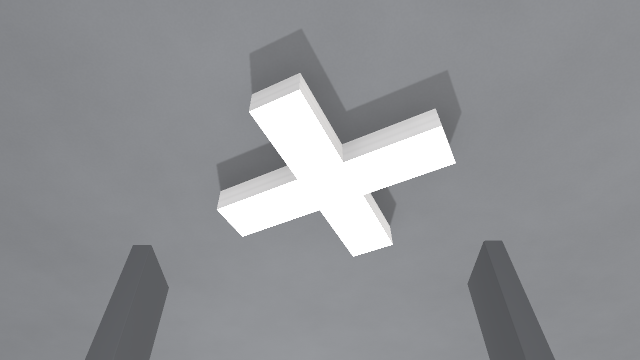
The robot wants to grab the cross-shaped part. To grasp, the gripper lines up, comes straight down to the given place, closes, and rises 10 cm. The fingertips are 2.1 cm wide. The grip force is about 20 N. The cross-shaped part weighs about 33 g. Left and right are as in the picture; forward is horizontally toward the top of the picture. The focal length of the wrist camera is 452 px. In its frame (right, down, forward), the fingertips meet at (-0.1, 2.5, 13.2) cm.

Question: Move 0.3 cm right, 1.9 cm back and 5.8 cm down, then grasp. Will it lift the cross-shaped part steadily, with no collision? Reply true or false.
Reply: true

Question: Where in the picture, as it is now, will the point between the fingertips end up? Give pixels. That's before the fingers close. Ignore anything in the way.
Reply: (323, 178)

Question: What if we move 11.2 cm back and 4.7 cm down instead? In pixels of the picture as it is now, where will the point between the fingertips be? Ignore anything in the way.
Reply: (317, 319)
